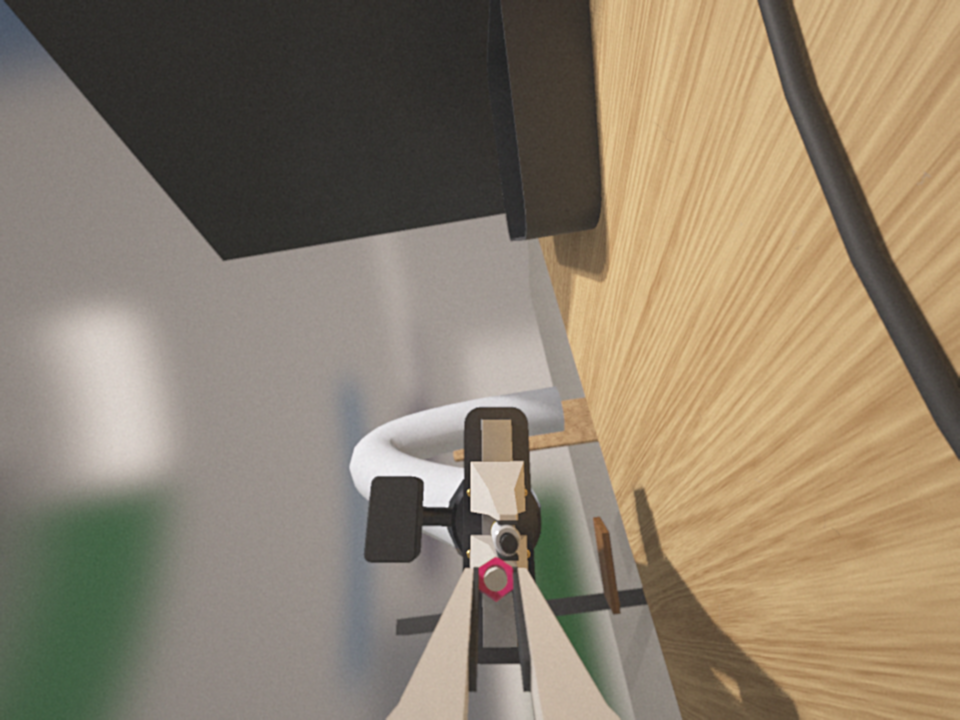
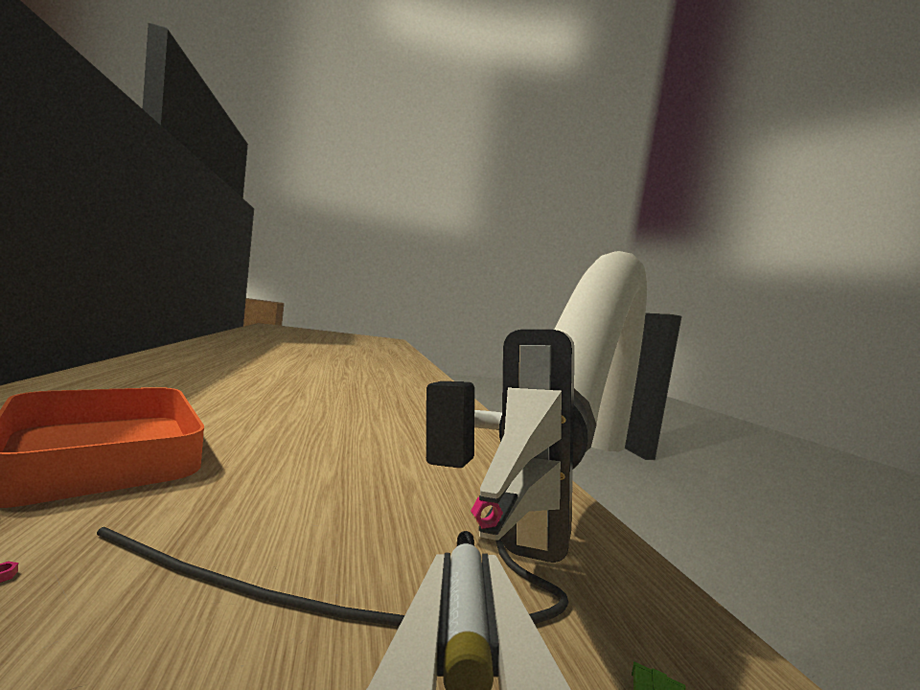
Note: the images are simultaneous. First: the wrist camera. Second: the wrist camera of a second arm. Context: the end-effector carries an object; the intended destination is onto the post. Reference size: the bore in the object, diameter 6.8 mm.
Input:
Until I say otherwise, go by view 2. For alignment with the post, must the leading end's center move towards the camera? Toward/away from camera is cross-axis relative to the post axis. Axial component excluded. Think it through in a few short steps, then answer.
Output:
Leading end at (489, 515), post at (465, 538)
Gap along the axis ≈ 7.7 mm
Pushed straight on, it lands at (491, 525)
Its miss has a component of 11.6 px towards the camera
Scale that way ≈ 2.9 px/mm
Offset = 11.6 / 2.9 = 4.0 mm
So: no

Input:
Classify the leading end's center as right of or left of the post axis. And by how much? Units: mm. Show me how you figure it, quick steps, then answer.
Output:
Leading end at (489, 515), post at (465, 538)
Gap along the axis ≈ 7.7 mm
Pushed straight on, it lands at (491, 525)
Its miss has a component of 26.8 px right
Scale that way ≈ 2.9 px/mm
Offset = 26.8 / 2.9 = 9.2 mm
So: right, 9.2 mm

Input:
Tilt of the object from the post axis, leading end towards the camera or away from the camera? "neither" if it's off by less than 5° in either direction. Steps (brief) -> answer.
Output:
Leading end at (489, 515)
10 mm back along its center line: (479, 503)
If it were straight, that would be at (487, 503)
The difference has a component of 1.1 px towards the camera
At about 2.56 px/mm, that's 1.1 / 2.56 = 0.4 mm
Its back end leans asin(0.4 / 10) = 2° that way, so its leading end points away from the camera
So: neither

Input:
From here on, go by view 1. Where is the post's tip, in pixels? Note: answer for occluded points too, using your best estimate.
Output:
(509, 544)

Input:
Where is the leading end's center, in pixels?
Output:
(495, 580)

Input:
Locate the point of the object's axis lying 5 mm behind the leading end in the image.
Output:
(495, 577)

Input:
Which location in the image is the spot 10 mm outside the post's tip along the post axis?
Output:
(511, 548)

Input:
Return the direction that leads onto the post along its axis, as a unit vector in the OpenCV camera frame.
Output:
[0.01, 0.33, 0.94]

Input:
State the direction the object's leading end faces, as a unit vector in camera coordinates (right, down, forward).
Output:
[0.02, 0.61, 0.79]

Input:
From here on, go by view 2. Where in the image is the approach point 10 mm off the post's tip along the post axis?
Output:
(465, 525)

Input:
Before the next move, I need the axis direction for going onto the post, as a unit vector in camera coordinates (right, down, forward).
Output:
[0.00, 0.00, -1.00]

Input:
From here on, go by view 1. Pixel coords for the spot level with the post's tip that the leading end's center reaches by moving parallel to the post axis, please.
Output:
(494, 575)

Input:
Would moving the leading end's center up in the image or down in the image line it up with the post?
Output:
up

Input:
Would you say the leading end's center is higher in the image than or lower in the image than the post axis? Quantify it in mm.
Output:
lower, 8.8 mm
